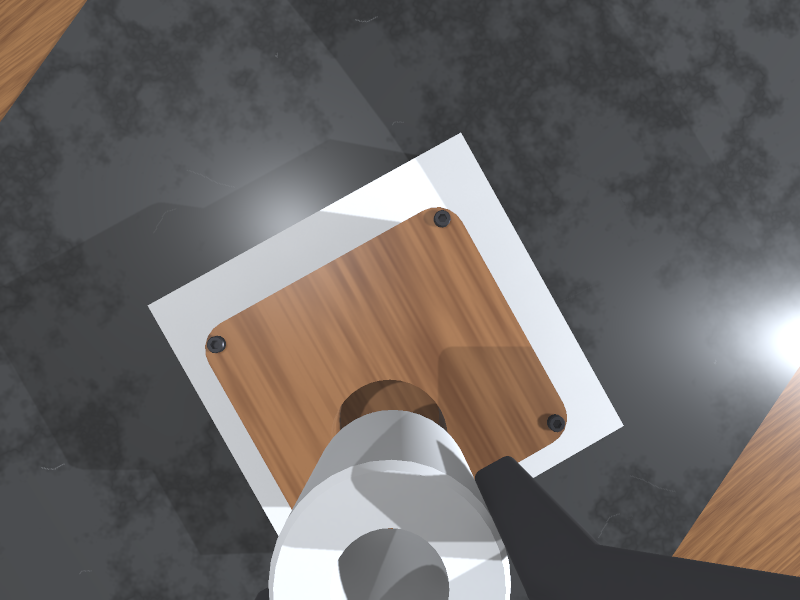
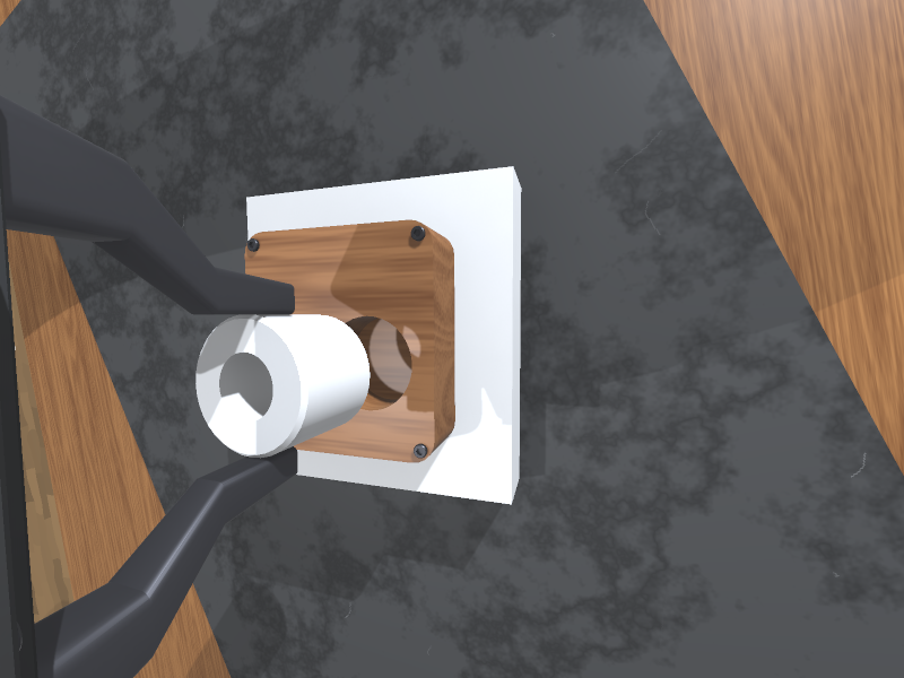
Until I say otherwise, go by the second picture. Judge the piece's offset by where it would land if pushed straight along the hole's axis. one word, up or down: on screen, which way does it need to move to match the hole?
down
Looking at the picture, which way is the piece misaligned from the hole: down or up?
Up
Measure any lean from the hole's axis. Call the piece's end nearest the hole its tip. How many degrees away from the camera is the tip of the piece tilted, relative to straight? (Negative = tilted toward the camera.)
-2.3°
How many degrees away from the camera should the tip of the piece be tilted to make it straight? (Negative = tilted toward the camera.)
2.3°
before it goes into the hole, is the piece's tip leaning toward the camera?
yes
